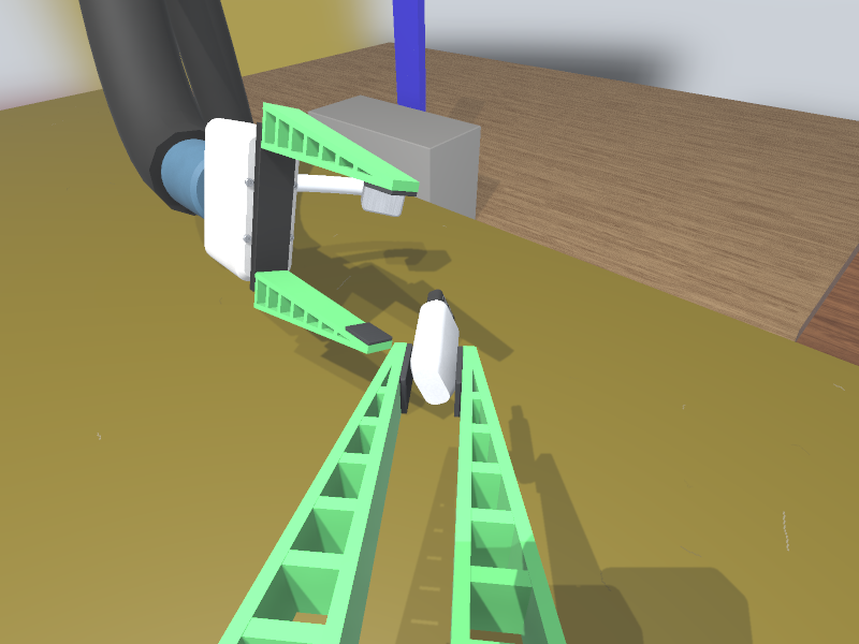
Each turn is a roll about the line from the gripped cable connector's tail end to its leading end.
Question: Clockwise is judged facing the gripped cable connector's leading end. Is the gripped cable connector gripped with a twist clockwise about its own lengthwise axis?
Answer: yes
